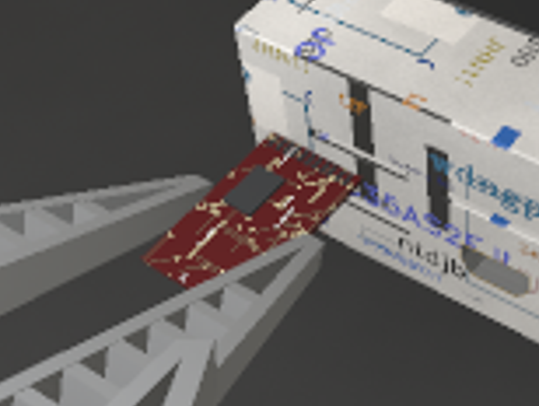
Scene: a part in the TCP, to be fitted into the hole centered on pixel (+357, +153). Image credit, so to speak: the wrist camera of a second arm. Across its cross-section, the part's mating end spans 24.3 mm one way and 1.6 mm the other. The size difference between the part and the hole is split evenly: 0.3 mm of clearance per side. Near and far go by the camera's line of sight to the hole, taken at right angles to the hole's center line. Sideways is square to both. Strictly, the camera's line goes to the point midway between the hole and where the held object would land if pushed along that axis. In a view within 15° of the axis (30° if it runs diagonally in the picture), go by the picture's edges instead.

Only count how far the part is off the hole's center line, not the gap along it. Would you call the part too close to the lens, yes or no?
No
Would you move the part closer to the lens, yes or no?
Yes
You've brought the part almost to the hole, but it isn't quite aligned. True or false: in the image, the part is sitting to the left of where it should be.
True
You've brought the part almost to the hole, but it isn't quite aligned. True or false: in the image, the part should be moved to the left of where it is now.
False
